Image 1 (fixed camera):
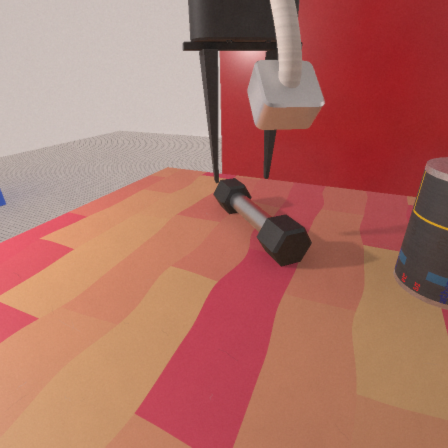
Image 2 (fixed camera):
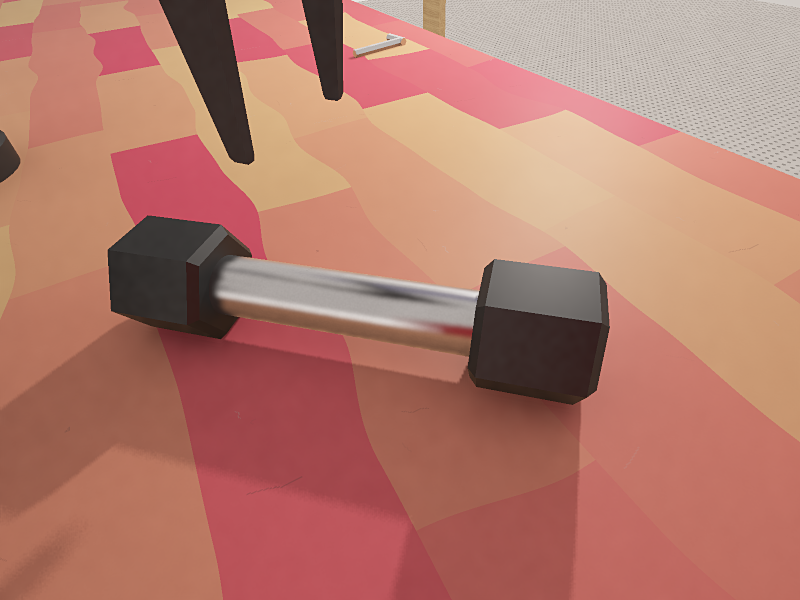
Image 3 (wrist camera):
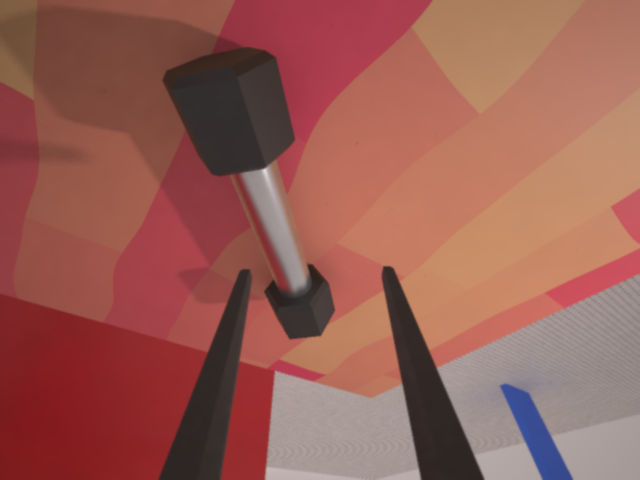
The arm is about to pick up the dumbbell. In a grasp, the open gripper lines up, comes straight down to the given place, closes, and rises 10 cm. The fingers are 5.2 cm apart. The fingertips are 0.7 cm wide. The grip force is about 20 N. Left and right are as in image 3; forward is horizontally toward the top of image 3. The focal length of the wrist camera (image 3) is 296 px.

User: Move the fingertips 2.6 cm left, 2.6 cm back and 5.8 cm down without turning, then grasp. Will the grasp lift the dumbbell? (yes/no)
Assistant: yes

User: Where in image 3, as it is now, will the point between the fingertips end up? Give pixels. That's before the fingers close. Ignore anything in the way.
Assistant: (272, 228)
